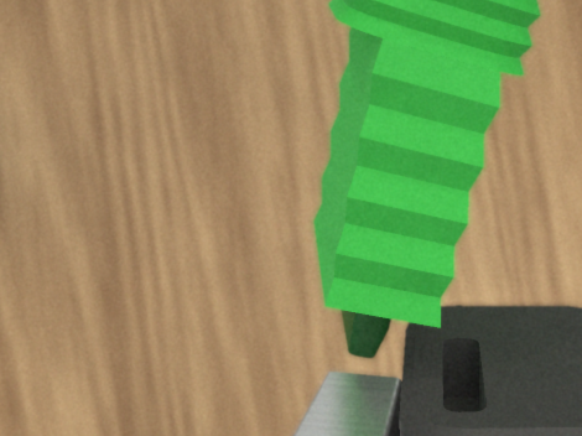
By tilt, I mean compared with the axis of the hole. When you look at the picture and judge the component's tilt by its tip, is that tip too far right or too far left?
The tip is too far left.
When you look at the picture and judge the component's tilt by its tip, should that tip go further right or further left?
The tip should go further right.
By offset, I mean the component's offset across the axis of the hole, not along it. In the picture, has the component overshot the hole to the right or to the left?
It has overshot to the left.
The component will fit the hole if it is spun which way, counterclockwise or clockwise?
clockwise
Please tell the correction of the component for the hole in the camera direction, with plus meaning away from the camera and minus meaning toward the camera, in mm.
-10.0 mm
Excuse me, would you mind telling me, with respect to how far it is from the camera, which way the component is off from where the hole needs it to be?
Too far from the camera
